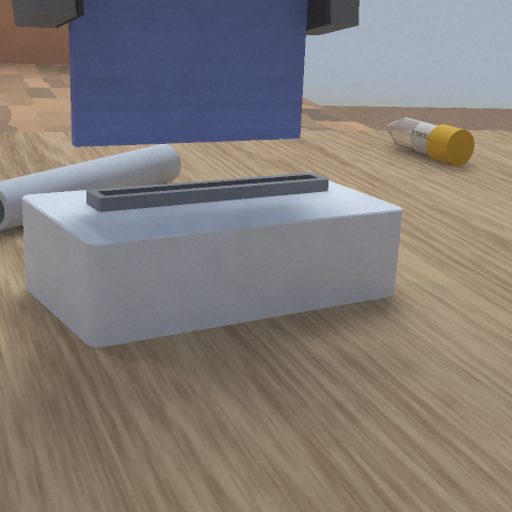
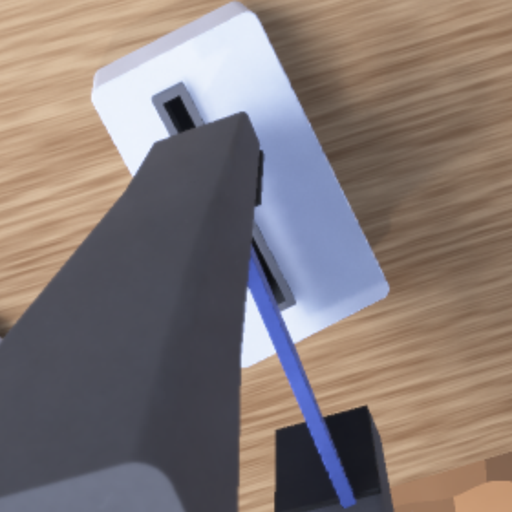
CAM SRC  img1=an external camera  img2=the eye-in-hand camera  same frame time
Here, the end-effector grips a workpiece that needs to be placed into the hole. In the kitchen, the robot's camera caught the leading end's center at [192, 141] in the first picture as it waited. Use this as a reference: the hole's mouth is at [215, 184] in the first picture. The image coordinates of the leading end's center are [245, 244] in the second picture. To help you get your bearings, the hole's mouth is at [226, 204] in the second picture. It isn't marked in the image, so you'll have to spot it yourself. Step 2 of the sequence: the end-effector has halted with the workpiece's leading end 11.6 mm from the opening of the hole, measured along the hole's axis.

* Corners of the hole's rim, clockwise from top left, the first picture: [97, 191], [309, 174], [318, 178], [104, 195]
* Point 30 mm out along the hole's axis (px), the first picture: [218, 67]
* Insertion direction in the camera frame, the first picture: [-0.06, 0.94, 0.35]
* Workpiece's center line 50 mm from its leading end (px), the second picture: [286, 353]
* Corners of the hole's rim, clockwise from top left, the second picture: [162, 103], [179, 95], [286, 300], [270, 308]
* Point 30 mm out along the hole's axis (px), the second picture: [243, 252]
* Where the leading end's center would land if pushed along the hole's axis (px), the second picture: [239, 226]
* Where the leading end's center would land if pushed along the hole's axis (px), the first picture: [191, 186]
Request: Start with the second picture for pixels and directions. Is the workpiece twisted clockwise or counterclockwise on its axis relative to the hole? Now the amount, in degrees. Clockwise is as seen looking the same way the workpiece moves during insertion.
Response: Clockwise, 4.3°
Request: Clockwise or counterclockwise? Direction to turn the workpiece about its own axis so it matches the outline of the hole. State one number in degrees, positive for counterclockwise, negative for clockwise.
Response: 4.3
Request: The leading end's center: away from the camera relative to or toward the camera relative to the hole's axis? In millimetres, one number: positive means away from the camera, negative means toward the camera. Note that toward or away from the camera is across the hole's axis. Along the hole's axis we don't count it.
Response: 7
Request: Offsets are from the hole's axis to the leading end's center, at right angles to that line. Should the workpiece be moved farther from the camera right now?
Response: No
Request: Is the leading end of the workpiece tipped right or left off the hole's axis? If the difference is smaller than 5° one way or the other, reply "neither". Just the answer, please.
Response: neither
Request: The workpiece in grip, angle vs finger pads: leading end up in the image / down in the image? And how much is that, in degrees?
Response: Up, 0.2°
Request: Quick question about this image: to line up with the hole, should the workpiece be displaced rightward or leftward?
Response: It should be displaced leftward.
